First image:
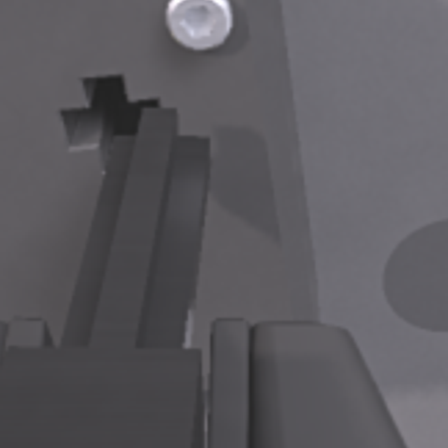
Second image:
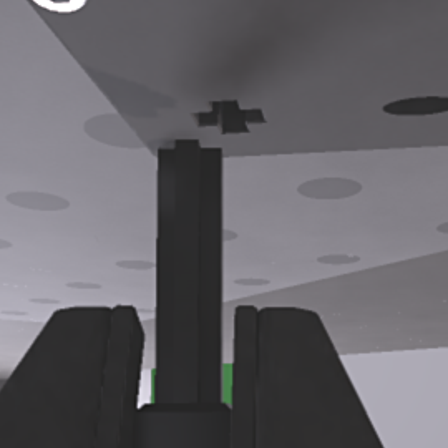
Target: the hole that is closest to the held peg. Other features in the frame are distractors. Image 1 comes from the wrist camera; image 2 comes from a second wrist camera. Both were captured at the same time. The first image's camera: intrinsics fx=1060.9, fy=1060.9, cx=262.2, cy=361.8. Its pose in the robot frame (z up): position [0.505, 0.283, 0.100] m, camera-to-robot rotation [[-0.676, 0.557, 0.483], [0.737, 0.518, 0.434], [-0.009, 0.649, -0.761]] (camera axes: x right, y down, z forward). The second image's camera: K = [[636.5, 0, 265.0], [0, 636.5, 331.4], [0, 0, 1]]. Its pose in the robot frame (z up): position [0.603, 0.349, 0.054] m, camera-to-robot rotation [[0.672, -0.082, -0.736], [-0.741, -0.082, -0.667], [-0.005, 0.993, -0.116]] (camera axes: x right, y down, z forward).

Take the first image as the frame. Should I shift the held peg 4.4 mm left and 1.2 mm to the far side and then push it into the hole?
Not yet. Turn the held peg 7.9° counterclockwise, as seen from its rear end. Then make that move, and slide it straight in.
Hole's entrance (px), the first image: (113, 125)
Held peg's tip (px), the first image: (163, 150)
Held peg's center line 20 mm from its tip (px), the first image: (135, 301)
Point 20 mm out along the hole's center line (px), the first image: (79, 262)
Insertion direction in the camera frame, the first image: [0.01, -0.65, 0.76]
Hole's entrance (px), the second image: (229, 118)
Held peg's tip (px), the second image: (190, 152)
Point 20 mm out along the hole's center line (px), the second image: (227, 279)
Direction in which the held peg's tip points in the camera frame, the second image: [-0.01, -0.99, 0.12]
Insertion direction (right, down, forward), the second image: [0.01, -0.99, 0.12]
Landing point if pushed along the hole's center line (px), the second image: (191, 118)
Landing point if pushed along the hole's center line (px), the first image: (167, 124)

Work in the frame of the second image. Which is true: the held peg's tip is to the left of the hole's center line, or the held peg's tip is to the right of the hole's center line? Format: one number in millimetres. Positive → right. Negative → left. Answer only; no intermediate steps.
-4.5

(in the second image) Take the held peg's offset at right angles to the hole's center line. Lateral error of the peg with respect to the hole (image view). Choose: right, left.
Left
